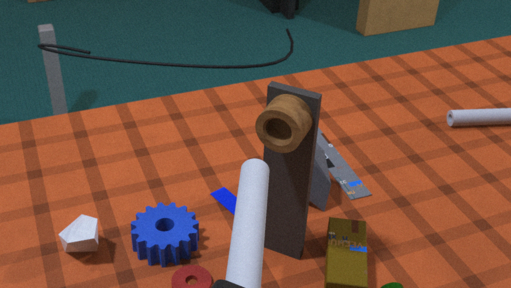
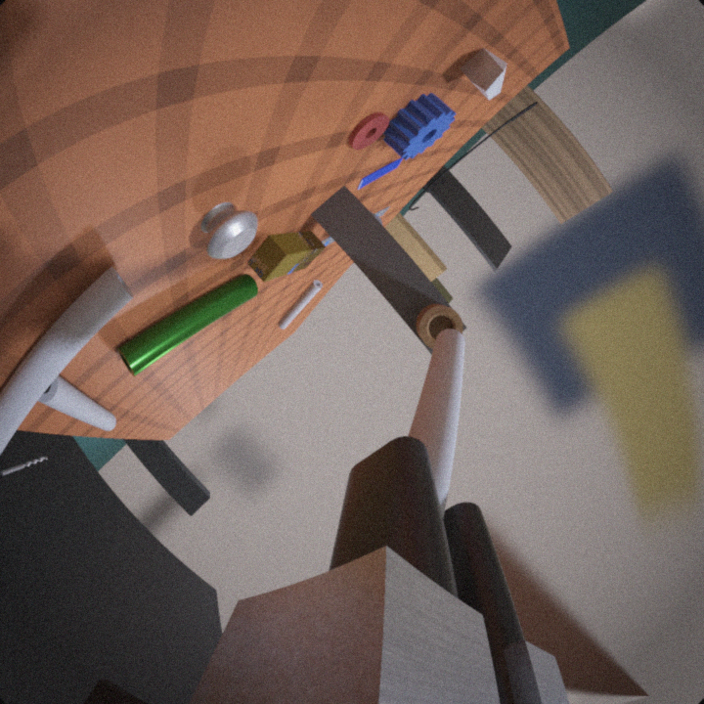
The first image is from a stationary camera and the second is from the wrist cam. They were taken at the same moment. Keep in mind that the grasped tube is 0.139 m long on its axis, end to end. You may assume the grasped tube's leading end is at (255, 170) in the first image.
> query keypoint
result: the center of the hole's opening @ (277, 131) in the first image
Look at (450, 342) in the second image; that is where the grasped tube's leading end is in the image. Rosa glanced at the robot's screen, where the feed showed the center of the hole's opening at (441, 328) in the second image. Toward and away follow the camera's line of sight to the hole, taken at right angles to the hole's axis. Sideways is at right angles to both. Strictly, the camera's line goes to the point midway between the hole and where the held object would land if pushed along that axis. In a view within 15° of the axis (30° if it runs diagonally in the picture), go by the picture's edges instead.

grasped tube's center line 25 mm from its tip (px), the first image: (252, 196)
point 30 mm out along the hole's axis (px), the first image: (258, 156)
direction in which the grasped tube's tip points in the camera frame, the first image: [0.07, -0.56, 0.83]
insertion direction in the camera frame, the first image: [0.42, -0.52, 0.75]
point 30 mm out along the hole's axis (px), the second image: (450, 334)
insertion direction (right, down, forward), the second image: [0.10, -0.21, 0.97]
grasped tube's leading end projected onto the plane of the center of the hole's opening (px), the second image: (437, 331)
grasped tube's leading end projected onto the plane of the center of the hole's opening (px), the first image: (283, 133)
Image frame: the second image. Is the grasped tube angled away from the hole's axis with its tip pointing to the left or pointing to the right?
right
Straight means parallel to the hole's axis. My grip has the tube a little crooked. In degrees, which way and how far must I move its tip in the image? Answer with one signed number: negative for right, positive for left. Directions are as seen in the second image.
15°
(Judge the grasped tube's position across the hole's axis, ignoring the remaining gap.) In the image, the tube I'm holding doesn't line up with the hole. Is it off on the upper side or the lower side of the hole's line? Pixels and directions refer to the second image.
lower
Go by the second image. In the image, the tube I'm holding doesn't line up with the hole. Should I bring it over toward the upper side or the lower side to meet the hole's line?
upper
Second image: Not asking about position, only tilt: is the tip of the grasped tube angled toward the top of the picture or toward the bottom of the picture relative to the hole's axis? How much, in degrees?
15° up
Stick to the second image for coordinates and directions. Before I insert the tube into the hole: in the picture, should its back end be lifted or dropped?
Lifted
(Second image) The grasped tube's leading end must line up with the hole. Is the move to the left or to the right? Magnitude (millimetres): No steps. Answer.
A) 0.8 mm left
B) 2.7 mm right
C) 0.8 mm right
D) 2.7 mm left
B
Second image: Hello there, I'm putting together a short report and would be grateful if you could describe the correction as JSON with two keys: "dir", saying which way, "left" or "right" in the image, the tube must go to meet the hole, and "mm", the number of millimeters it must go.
{"dir": "right", "mm": 2.7}
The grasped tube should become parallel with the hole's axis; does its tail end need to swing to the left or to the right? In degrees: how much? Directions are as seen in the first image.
18° left
